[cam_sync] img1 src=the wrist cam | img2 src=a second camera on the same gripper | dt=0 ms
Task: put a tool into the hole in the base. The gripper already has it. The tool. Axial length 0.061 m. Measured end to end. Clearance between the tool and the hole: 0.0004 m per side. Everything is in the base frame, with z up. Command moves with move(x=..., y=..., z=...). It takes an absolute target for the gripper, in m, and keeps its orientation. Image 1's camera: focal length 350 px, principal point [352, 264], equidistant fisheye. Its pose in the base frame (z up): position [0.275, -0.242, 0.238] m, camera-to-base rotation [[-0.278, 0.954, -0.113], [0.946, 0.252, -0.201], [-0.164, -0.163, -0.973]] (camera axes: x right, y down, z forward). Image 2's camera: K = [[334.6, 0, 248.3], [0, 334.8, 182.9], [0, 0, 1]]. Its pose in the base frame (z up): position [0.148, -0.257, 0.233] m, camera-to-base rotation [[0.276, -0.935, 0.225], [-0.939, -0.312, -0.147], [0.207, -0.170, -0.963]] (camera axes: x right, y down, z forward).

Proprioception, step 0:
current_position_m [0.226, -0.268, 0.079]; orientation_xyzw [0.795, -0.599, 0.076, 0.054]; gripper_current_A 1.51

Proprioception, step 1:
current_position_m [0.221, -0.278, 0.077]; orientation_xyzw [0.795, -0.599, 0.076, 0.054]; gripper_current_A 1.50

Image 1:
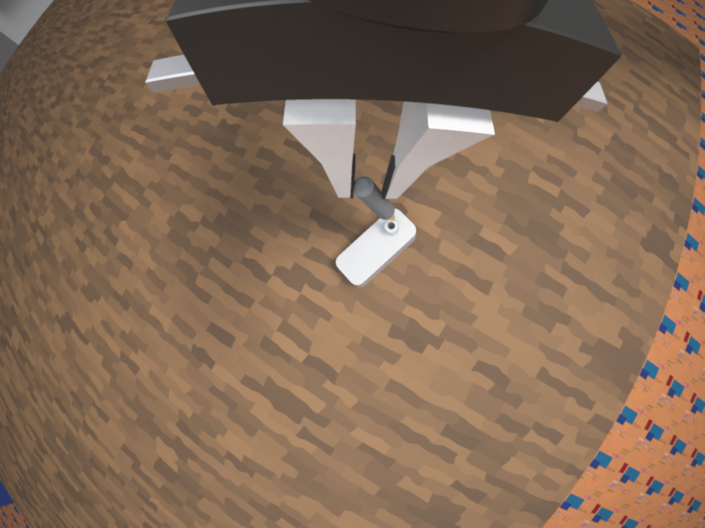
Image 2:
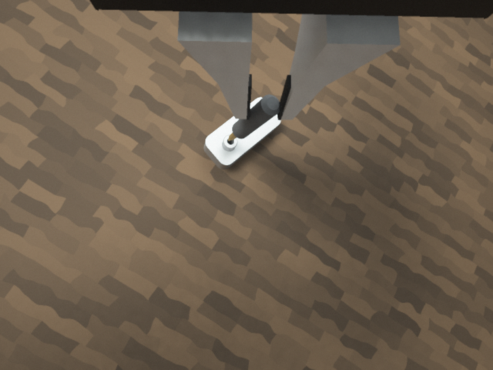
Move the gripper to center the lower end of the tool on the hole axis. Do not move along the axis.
move(x=0.223, y=-0.280, z=0.077)
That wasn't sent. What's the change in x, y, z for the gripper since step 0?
[-0.005, -0.010, -0.002]
